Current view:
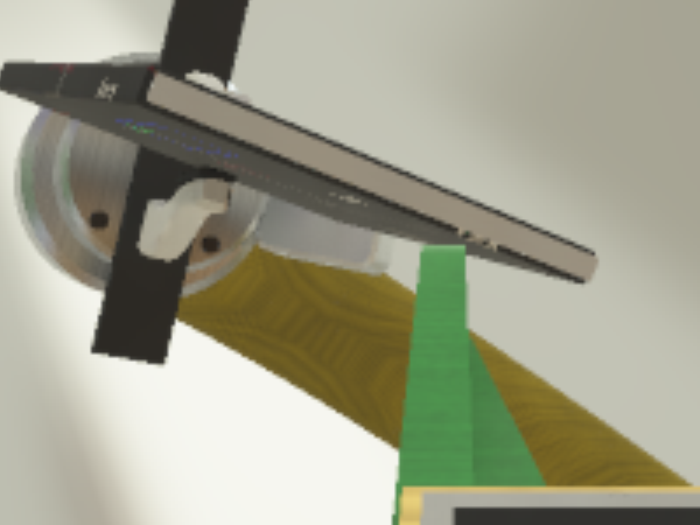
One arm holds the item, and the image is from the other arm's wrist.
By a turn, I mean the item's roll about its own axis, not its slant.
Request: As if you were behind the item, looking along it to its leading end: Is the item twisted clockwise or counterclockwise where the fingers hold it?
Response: counterclockwise
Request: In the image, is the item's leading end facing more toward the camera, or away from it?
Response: toward
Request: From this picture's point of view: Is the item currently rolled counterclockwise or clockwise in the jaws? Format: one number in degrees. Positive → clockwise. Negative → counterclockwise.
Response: 7
